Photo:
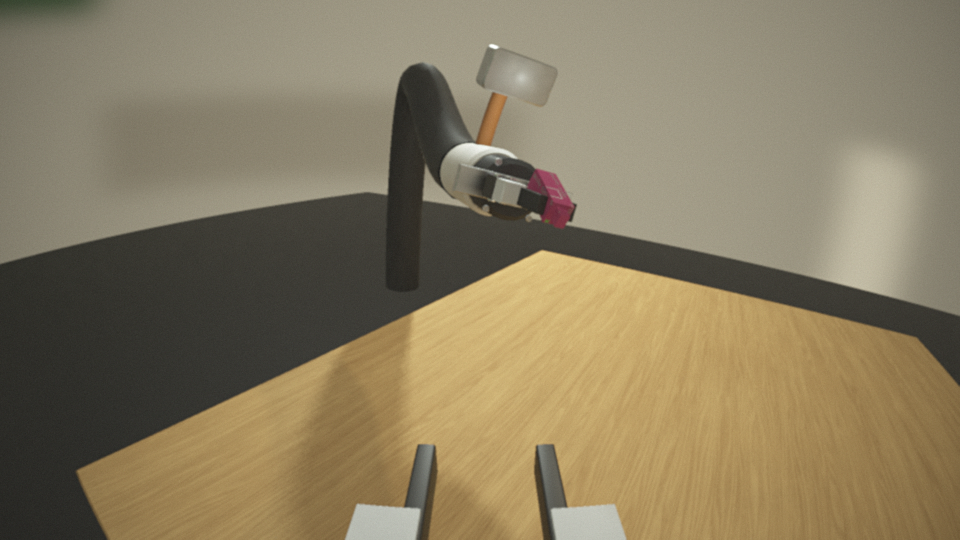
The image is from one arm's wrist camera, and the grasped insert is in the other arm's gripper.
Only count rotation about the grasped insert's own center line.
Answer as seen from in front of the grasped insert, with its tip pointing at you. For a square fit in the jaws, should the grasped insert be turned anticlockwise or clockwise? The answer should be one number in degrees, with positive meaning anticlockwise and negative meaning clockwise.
0
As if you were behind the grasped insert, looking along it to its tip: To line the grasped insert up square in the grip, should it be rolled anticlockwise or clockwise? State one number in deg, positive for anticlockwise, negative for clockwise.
0
